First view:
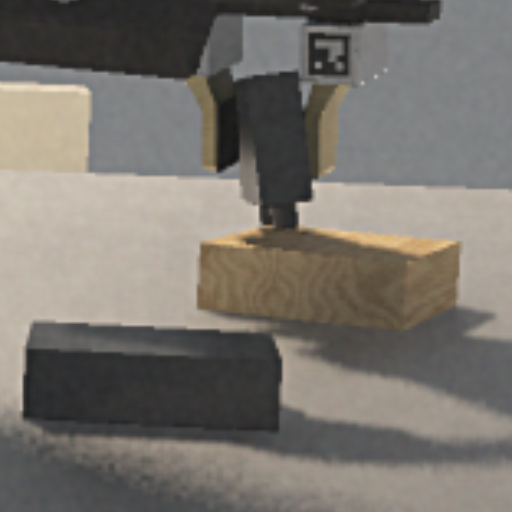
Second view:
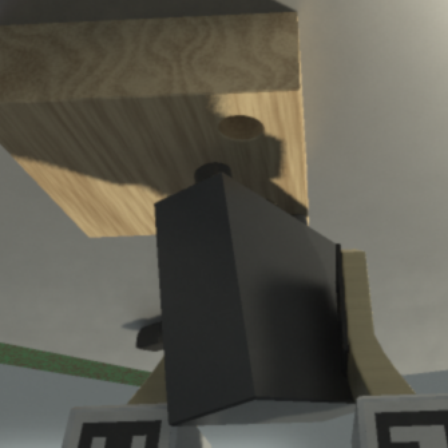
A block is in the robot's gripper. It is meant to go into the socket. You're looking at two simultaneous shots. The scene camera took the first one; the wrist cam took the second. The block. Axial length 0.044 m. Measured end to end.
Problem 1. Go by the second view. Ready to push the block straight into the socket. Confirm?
No. Swing the block's tail end 10° left, pivoting on its leading end. Twist it 25° clockwise, as seen from its tail end. Shift the block 1.3 mm left and 7.0 mm toward the camera. Then slide it straight in.
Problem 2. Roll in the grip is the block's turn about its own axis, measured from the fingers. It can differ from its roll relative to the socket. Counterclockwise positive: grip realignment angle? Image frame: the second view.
-25°
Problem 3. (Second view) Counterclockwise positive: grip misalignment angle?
+25°
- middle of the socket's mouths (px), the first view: [272, 236]
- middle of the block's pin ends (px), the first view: [279, 226]
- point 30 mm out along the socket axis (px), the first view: [278, 134]
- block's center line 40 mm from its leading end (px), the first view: [263, 90]
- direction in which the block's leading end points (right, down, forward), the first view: [0.12, 0.99, 0.06]
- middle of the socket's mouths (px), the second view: [251, 172]
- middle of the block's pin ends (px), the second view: [256, 197]
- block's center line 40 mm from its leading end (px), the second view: [291, 387]
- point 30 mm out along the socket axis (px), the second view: [247, 313]
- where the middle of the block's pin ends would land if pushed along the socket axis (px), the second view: [256, 187]
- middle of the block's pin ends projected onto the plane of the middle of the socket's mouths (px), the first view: [279, 234]
